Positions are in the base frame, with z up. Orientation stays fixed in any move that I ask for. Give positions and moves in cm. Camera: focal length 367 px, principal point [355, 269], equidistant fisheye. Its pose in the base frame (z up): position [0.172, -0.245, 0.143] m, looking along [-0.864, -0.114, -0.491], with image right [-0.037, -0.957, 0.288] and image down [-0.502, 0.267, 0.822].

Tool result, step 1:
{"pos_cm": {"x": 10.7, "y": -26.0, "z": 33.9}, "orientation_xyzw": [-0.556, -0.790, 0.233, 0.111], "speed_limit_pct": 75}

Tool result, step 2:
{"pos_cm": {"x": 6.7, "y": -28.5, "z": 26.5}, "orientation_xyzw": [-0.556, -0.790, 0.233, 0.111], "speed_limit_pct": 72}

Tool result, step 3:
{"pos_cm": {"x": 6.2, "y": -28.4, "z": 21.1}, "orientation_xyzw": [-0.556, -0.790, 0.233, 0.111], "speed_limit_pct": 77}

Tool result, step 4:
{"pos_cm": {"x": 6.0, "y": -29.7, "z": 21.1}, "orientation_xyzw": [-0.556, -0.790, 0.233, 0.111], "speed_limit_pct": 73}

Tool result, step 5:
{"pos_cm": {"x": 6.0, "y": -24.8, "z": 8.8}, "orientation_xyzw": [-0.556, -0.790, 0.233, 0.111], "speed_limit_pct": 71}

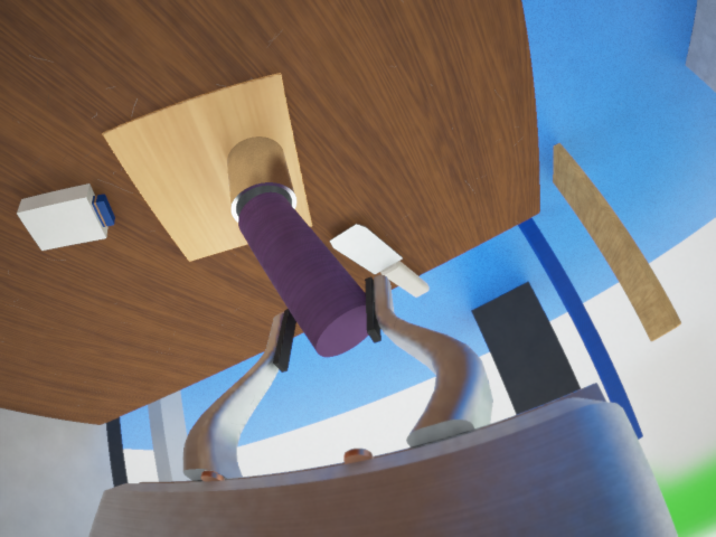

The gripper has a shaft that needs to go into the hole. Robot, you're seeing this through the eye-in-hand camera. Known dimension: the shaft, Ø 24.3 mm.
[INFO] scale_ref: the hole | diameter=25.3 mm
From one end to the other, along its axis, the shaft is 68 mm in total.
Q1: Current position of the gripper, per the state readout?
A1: {"x": 6.0, "y": -24.8, "z": 8.8}
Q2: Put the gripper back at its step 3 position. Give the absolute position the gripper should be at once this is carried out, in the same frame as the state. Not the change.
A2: {"x": 6.2, "y": -28.4, "z": 21.1}
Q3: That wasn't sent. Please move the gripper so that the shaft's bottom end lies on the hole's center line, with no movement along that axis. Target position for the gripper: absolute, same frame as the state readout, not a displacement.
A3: {"x": 6.2, "y": -24.9, "z": 8.8}
